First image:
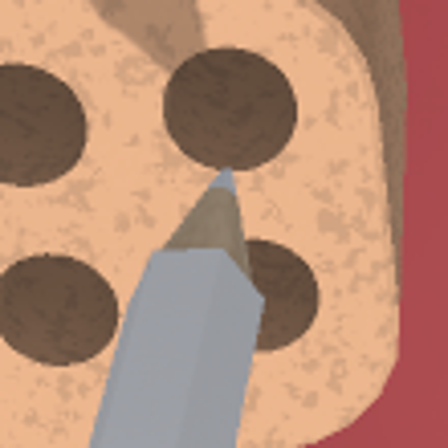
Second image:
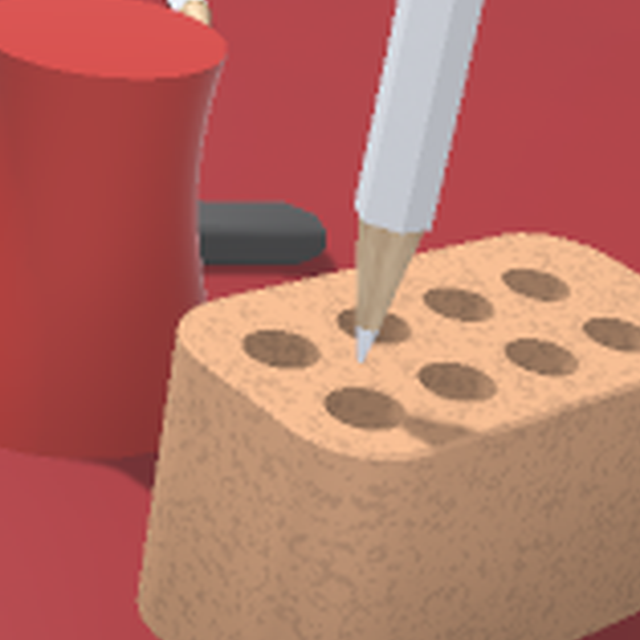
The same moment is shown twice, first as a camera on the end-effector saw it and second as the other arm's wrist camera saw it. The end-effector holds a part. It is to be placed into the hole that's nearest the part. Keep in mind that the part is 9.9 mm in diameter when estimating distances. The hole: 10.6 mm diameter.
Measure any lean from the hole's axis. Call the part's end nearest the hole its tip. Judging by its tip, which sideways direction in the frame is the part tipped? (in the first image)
Right
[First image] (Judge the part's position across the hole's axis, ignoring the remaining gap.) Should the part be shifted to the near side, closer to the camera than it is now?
Yes
